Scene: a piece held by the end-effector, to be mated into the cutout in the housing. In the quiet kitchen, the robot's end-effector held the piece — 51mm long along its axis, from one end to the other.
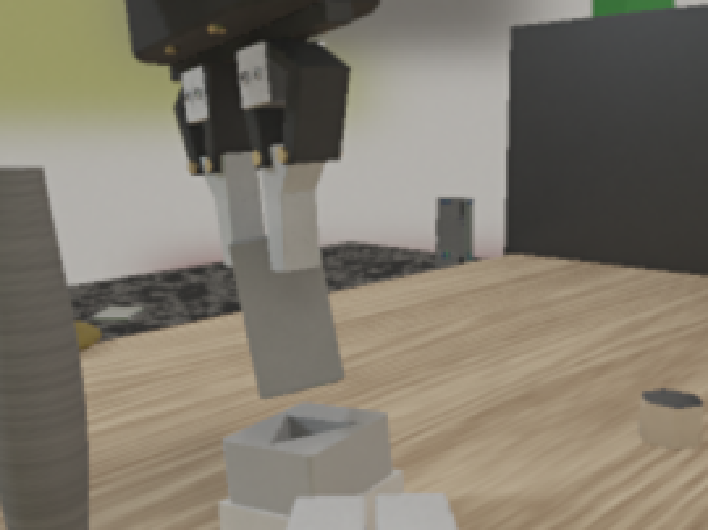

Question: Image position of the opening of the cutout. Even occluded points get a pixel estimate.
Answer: (306, 426)

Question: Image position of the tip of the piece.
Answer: (298, 388)

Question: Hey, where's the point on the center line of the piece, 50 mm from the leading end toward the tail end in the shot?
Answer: (268, 239)

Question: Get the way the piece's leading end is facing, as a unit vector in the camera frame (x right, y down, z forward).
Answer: [0.19, 0.98, 0.08]

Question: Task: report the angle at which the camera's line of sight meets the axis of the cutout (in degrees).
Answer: 72 degrees

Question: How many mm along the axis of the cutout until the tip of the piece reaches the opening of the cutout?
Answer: 13.1 mm

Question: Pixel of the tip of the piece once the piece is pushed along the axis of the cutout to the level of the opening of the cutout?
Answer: (302, 426)

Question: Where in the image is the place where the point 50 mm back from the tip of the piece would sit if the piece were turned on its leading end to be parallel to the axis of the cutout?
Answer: (282, 238)

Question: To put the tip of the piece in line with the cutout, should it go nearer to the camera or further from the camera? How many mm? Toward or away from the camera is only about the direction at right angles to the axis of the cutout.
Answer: Hard to tell from this view: probably between 9.0 mm nearer and 3.0 mm further. A closer look or another angle would help.

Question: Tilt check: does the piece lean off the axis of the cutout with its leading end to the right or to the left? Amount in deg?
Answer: Right, 5 degrees

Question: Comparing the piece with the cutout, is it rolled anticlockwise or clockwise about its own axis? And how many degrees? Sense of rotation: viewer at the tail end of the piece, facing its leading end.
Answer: Clockwise, 8 degrees

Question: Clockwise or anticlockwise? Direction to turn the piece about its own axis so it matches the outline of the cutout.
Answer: Anticlockwise

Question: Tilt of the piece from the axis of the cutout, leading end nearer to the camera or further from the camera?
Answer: Nearer

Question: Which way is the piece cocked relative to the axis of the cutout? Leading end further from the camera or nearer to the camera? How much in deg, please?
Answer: Nearer, 6 degrees
